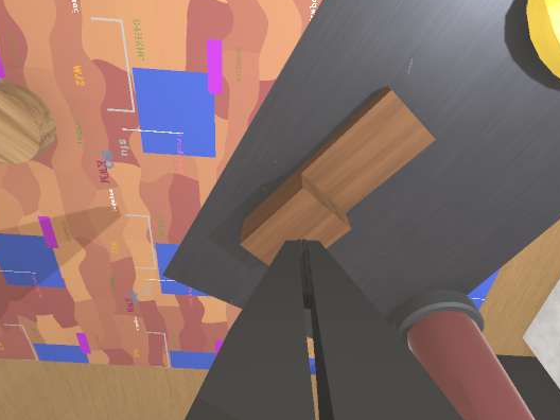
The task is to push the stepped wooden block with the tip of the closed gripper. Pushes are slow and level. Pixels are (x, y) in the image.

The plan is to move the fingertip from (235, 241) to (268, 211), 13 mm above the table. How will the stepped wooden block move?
It slides, and turns clockwise by about 10° (seen from above).
